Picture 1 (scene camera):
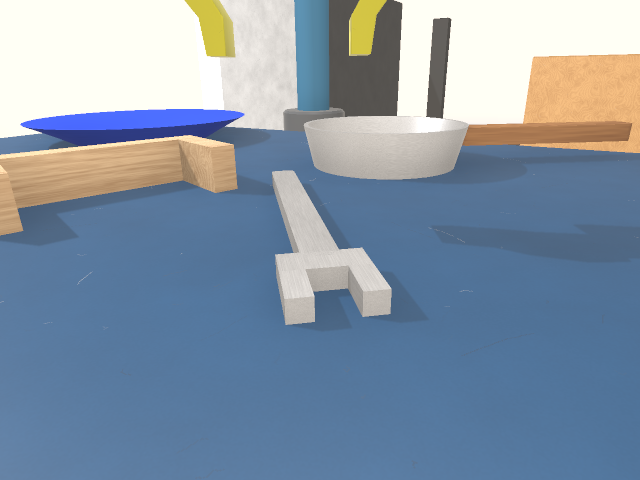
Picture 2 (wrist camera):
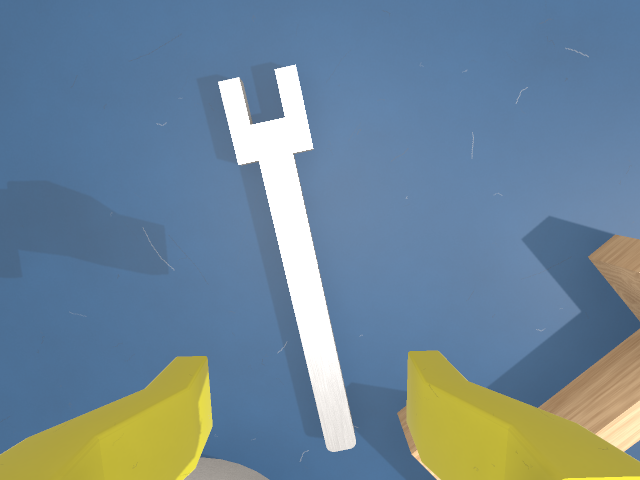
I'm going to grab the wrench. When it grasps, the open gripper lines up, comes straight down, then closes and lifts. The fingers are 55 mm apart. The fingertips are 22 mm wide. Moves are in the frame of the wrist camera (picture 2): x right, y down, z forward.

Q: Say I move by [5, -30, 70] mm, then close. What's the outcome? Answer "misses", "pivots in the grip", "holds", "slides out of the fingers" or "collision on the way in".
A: holds
